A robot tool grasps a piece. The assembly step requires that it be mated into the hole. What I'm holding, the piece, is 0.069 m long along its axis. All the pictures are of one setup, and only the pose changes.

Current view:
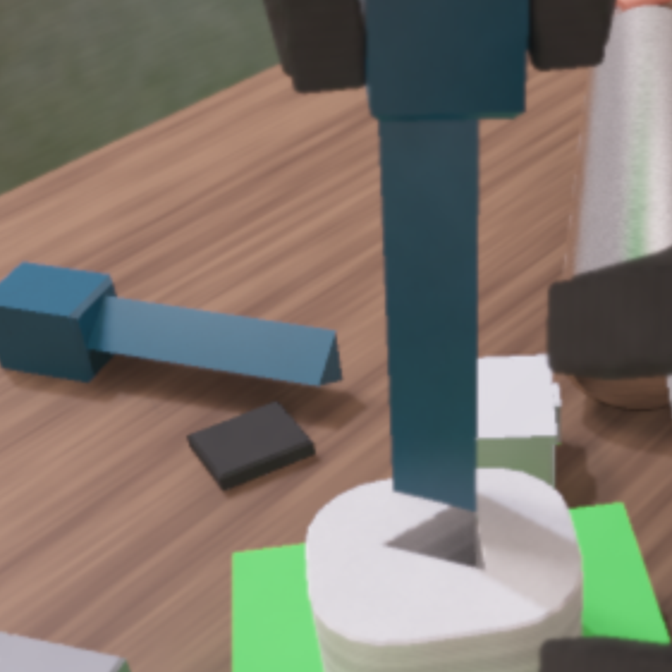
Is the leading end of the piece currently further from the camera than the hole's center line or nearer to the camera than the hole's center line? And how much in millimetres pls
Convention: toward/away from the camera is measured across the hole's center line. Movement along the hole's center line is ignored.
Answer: further, 4 mm
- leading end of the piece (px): (445, 488)
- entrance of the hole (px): (446, 535)
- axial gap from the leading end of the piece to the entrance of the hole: 4 mm

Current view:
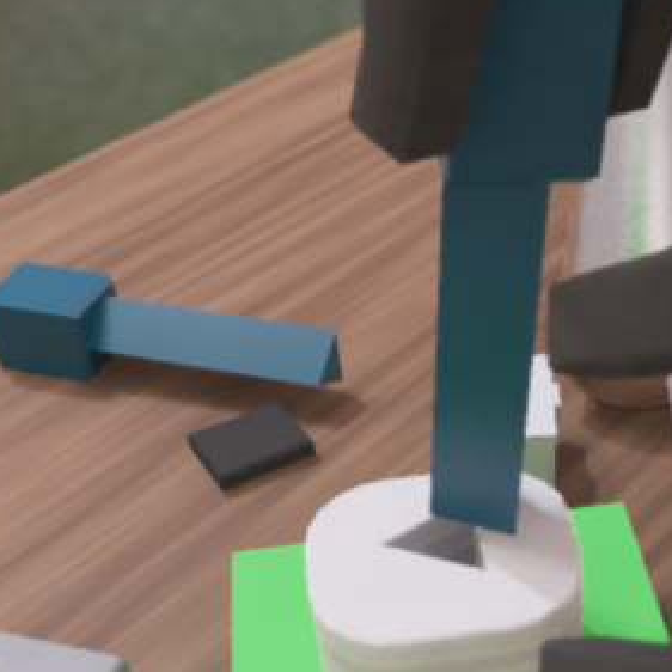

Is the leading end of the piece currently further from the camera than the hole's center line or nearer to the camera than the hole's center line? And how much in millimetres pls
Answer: further, 4 mm
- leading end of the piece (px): (480, 509)
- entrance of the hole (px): (446, 535)
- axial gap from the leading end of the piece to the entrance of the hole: 1 mm
